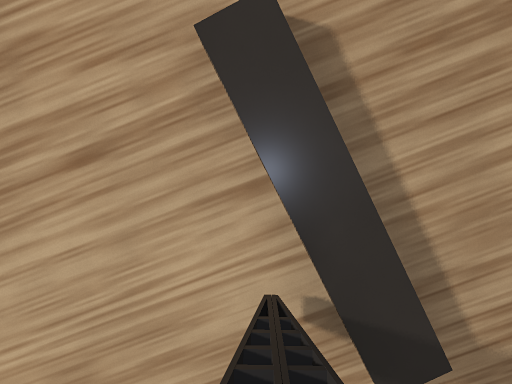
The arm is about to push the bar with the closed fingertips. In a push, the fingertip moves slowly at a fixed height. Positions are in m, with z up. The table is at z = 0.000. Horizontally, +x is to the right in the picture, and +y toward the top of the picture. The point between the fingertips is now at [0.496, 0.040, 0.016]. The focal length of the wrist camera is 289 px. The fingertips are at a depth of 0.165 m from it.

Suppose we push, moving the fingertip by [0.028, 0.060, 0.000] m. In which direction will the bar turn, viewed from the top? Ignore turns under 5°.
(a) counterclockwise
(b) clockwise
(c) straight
c
